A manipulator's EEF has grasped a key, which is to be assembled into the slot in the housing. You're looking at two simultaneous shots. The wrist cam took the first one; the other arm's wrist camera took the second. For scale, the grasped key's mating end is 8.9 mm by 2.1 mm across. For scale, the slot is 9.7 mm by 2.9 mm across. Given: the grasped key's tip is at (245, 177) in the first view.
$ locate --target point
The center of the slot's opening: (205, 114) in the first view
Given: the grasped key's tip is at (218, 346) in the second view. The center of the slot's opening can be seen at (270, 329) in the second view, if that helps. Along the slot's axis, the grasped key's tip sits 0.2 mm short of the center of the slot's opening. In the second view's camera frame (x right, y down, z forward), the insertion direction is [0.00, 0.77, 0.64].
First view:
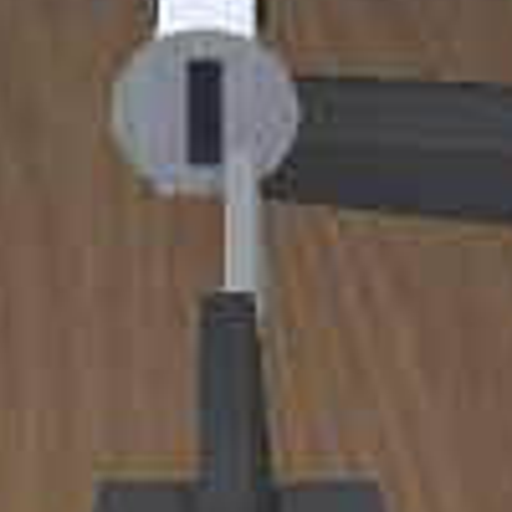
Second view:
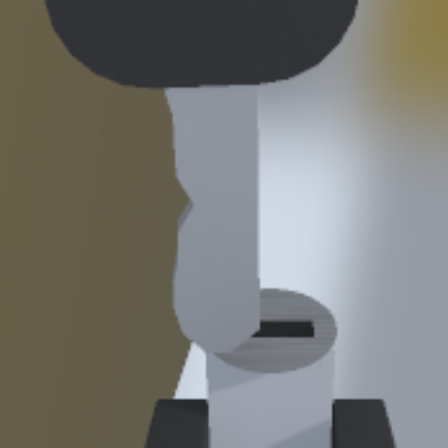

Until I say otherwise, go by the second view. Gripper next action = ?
Twist the key 5 degrees clockwise, as seen from its tail end. Move the key 6 mm to the right and 3 mm away from the viewer. Then push it straight in.
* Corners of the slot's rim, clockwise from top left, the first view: (186, 58), (223, 59), (223, 167), (187, 167)
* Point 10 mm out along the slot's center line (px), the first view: (202, 177)
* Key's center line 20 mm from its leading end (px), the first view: (244, 314)
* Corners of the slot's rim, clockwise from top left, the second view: (227, 320), (313, 320), (314, 337), (226, 337)
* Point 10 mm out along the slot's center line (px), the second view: (270, 255)
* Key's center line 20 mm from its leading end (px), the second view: (211, 188)
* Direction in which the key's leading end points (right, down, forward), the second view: [0.00, 0.77, 0.64]
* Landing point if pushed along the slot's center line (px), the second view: (218, 347)
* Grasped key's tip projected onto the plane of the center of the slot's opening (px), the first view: (245, 176)
